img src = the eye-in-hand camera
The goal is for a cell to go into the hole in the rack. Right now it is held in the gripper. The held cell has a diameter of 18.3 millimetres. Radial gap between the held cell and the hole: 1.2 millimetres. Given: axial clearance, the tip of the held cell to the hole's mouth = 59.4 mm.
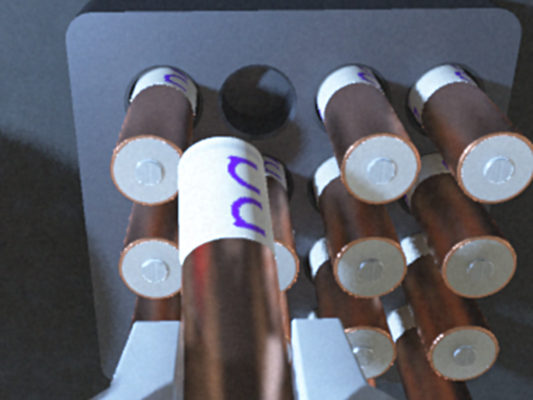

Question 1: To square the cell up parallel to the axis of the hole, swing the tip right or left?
right
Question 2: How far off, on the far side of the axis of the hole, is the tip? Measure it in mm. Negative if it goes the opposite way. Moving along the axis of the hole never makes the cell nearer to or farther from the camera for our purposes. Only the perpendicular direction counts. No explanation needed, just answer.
-6.7
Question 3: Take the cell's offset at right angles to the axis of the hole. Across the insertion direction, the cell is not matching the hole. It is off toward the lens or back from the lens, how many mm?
Toward the lens, 6.7 mm.
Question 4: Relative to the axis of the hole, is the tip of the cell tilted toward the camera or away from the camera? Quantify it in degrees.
toward, 19.5 deg
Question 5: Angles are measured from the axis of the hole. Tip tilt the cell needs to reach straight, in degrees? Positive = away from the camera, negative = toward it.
+19.5°
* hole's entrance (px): (257, 103)
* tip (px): (221, 168)
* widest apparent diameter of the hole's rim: 72 px
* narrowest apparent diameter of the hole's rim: 68 px
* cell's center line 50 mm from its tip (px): (236, 370)
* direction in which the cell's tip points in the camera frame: [-0.05, -0.74, 0.67]
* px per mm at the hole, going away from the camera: 3.3
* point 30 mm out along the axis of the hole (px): (261, 142)
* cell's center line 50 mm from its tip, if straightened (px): (219, 299)
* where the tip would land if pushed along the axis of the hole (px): (222, 82)
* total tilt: 19.6 deg
